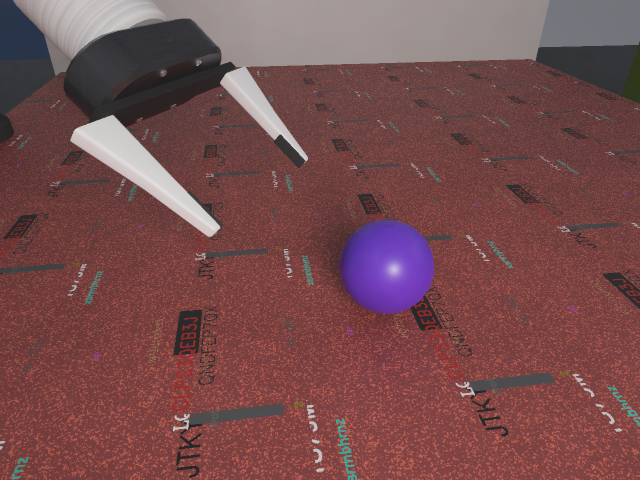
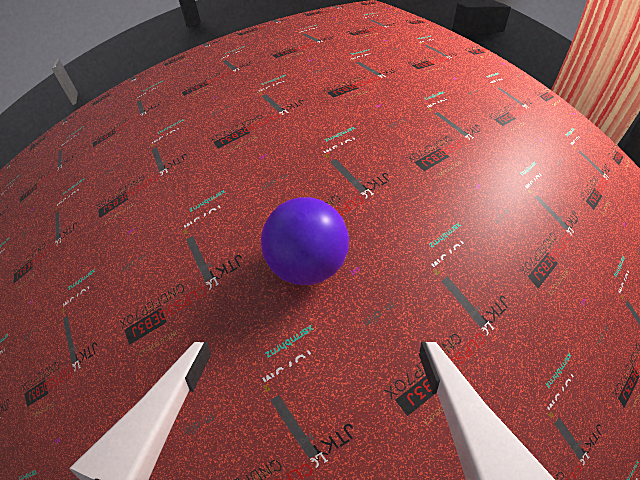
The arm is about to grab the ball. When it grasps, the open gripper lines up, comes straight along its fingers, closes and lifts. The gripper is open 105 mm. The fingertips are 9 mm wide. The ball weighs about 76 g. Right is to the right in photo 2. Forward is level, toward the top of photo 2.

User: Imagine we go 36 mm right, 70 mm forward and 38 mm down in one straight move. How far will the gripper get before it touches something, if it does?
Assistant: About 73 mm
